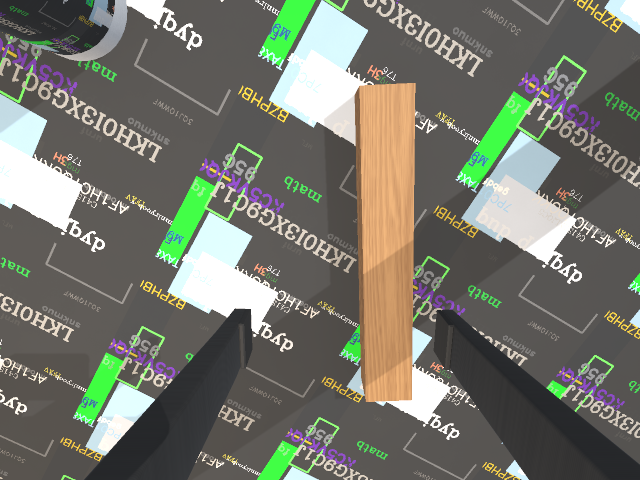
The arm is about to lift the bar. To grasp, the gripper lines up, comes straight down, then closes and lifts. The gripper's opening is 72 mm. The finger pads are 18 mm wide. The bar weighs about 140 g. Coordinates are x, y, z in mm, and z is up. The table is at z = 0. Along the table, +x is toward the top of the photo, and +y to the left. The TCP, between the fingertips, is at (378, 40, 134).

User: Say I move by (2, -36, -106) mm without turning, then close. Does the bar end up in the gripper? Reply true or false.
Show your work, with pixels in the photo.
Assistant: Open fingertips: (333, 254) and (439, 255)
Their height above the table: 28 mm
Way in: clear.
The fingers overlap it by 4 mm from their tips.
Width at the pads: 34 mm
Once gripped, the pads press on it head-on.
Weight: about 140 g
Center of mass: (384, 252), 1 mm horizontally from the middle of where it's gripped
The pads can hold that.
Answer: true

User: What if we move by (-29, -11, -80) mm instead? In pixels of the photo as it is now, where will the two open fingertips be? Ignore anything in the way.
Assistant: (294, 314) and (409, 314)

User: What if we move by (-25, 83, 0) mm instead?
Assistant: (50, 385) and (227, 386)
